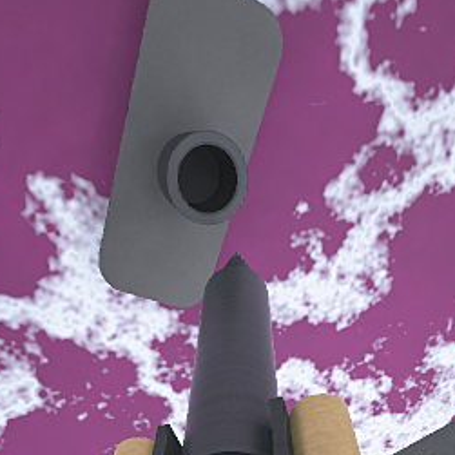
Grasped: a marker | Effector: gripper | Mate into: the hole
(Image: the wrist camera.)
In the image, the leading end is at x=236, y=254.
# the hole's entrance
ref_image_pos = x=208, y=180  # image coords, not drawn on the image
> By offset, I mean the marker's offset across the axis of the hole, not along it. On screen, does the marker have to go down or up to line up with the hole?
Up
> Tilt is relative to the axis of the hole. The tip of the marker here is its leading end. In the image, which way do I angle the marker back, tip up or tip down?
Tip down
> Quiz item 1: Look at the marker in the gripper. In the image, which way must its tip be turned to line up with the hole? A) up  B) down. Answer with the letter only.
B
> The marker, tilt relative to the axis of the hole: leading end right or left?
Right
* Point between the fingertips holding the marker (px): x=236, y=449
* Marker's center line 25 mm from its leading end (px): x=236, y=288
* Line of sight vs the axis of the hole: 11 degrees
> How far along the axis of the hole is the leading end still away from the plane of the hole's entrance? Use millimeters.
Can't tell exactly when looking along the axis: about 0 to 6 mm. A side view would settle it.
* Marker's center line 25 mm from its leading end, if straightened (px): x=257, y=273
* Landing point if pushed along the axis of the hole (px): x=234, y=252
